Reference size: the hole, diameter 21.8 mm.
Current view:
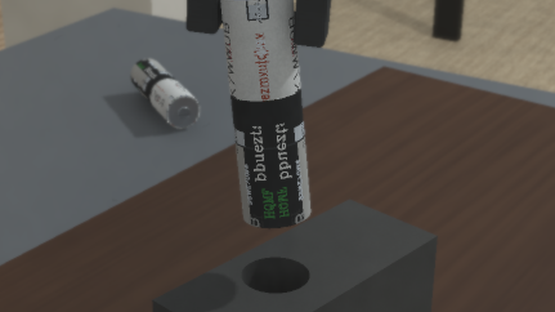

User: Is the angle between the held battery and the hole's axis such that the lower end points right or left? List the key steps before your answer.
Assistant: Lower end at x=277, y=215
50 mm back along its center line: x=262, y=58
If it were straight, that would be at x=279, y=62
The difference has a component of 16.6 px left
At about 3.43 px/mm, that's 16.6 / 3.43 = 4.8 mm
Its top leans asin(4.8 / 50) = 6° that way, so its lower end points right
Final answer: right

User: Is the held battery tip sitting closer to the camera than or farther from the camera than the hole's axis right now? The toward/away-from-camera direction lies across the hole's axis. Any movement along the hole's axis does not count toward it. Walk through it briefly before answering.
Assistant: Lower end at x=277, y=215, hole at x=275, y=274
Gap along the axis ≈ 20.5 mm
Pushed straight in, it lands at x=276, y=272
Its miss has a component of 2.6 px farther from the camera
Scale that way ≈ 1.66 px/mm
Offset = 2.6 / 1.66 = 1.6 mm
Final answer: farther

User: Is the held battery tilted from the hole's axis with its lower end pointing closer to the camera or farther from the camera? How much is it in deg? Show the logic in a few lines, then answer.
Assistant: If it were straight, the held battery would be seen about 62° from end-on
It's seen about 66° from end-on
Its top leans 66 - 62 = 4° farther from the camera, so its lower end points closer to the camera
Final answer: 4° closer
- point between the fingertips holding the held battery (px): x=257, y=32
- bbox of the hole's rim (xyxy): [241, 257, 309, 293]
